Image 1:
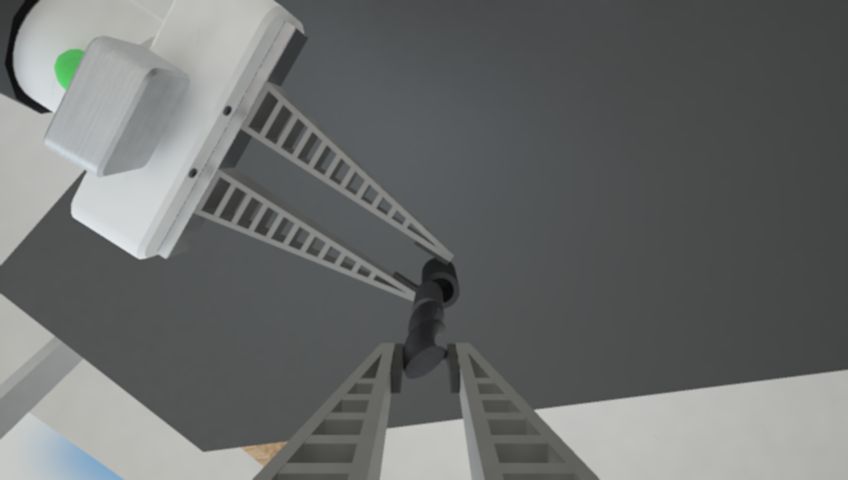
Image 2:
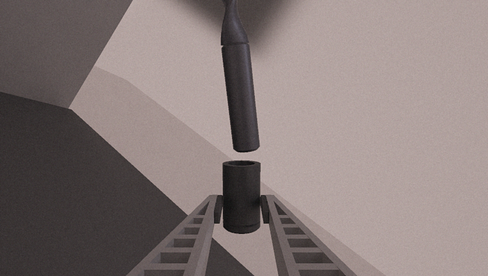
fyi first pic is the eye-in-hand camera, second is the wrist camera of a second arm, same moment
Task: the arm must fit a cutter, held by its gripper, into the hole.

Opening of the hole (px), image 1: (440, 290)
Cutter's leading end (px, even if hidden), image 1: (428, 293)
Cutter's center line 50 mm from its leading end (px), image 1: (427, 316)
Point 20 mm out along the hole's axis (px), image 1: (442, 304)
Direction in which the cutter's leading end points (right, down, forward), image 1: [0.03, -0.06, 1.00]
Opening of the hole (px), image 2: (241, 163)
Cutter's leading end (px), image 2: (246, 149)
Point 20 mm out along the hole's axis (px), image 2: (241, 121)
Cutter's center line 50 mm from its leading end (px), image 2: (234, 37)
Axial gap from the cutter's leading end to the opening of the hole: 7.1 mm
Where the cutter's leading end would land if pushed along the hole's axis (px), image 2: (246, 165)
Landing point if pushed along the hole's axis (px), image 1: (428, 289)

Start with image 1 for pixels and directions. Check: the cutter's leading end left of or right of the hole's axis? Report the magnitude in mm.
Left, 5.6 mm

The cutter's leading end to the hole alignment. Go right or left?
Right

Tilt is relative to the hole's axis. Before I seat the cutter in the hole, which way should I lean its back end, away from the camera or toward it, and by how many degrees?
Away from the camera, by 8.3 degrees.

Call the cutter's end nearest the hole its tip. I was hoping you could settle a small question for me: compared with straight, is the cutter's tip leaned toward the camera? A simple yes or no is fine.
No

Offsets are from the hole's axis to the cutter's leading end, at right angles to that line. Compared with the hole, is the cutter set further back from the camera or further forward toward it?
Further forward
